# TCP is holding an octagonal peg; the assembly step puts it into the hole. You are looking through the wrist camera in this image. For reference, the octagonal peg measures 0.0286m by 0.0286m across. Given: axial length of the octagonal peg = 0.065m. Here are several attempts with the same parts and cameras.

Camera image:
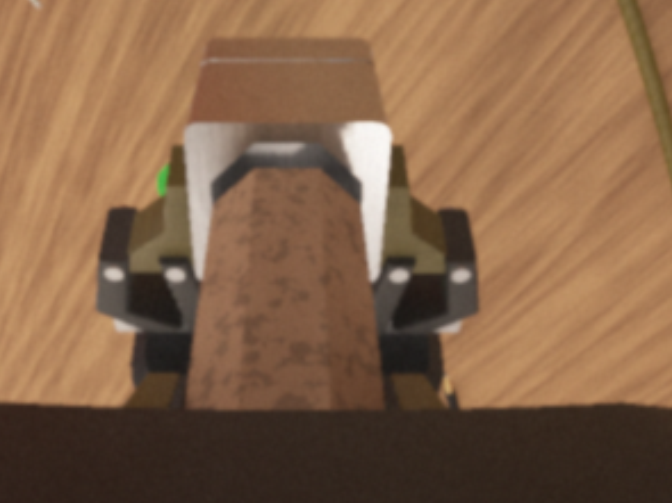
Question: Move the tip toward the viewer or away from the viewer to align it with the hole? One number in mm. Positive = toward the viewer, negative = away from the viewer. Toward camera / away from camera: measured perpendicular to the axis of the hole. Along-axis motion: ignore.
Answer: 0
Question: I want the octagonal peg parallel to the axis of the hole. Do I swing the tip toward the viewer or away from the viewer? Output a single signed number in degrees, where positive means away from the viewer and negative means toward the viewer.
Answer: 0
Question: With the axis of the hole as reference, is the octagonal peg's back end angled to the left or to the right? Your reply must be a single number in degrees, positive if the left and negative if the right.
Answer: 0

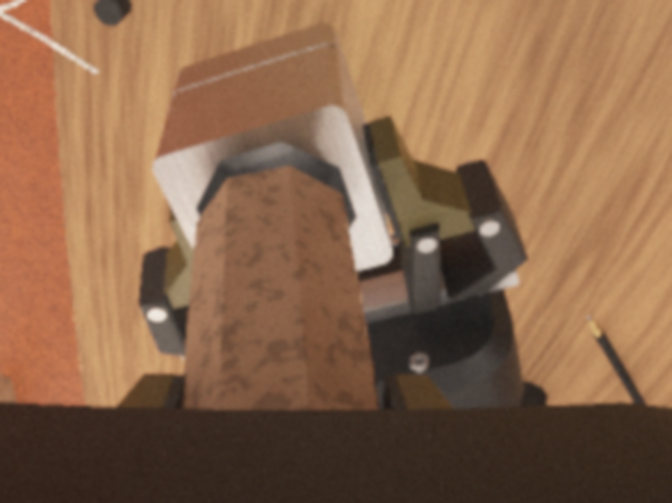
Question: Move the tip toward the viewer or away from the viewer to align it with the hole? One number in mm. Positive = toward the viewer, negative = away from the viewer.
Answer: 0
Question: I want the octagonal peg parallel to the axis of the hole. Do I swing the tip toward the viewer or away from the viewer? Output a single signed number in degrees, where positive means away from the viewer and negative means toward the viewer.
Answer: -1
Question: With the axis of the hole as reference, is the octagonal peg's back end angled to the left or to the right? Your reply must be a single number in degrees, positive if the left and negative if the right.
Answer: -3

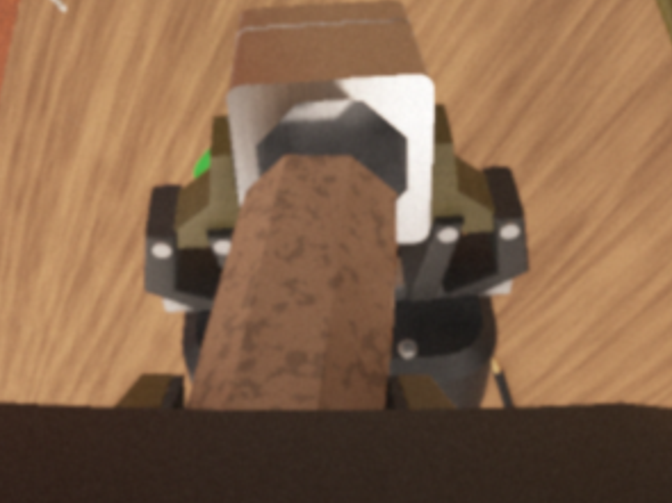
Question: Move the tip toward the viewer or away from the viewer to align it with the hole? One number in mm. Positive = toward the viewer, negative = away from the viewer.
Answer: 3
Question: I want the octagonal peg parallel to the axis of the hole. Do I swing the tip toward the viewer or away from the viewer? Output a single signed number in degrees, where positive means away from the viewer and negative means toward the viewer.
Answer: 5
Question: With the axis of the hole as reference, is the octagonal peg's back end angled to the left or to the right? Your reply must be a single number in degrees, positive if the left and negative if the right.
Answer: 8

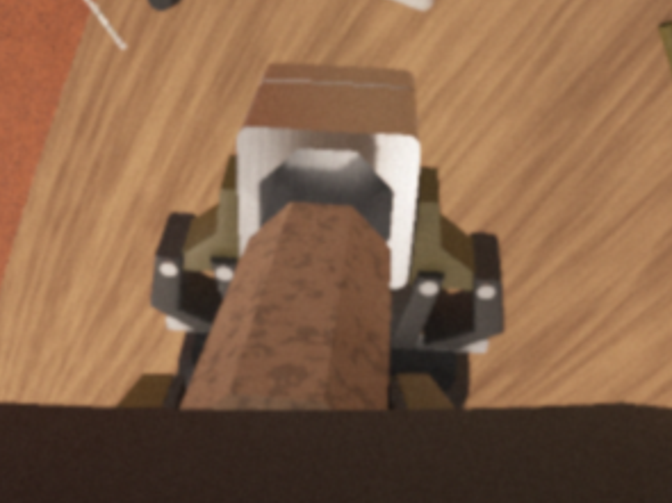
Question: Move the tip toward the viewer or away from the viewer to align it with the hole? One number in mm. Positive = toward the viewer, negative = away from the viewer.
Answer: 0
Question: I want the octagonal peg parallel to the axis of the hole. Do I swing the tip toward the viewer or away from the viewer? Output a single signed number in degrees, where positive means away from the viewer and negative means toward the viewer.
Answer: -7
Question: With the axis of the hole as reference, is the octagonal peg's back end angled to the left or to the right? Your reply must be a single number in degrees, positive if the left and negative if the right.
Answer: 1

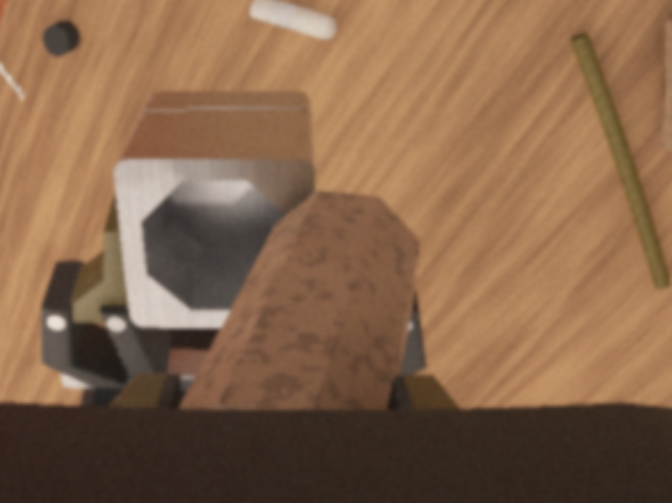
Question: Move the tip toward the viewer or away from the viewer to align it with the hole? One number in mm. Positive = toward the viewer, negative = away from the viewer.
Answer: -1
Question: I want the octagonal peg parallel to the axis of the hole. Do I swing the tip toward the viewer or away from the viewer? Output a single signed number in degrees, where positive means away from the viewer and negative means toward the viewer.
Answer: 1
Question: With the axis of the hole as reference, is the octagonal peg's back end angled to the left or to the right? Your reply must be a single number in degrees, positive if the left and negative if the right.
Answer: 13
